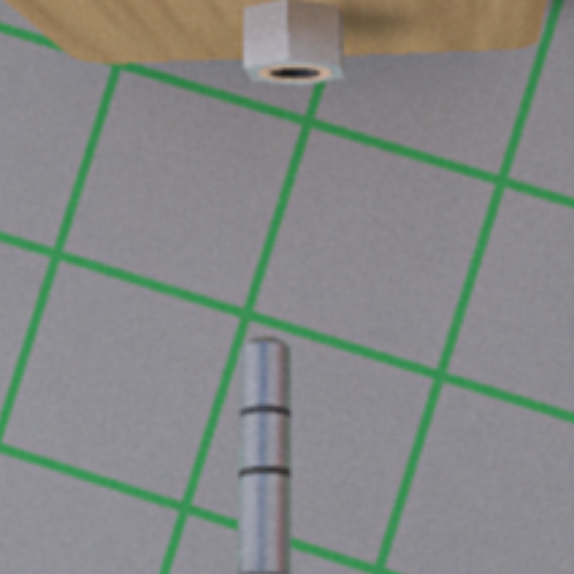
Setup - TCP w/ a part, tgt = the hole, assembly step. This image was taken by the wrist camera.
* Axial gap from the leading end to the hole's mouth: 36 mm
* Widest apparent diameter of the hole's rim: 52 px
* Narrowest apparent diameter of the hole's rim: 12 px
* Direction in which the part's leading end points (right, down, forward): [-0.02, -0.95, 0.32]
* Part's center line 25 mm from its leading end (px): [264, 541]
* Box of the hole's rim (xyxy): [269, 66, 321, 78]
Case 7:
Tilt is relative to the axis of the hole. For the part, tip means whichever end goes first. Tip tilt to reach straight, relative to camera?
16° toward the camera.
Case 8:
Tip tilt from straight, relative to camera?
16° away from the camera.
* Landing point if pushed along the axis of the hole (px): [260, 59]
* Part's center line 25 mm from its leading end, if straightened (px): [269, 543]
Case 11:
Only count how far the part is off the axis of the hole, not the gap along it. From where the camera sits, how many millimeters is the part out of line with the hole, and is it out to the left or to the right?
4 mm, to the left
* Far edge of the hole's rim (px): [295, 78]
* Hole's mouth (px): [295, 73]
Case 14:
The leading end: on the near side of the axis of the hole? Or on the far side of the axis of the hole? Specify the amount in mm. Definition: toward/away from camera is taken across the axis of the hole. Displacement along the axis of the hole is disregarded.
Near side, 7 mm
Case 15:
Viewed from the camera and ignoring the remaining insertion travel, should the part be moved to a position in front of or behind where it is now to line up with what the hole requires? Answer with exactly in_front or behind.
behind
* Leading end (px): [265, 342]
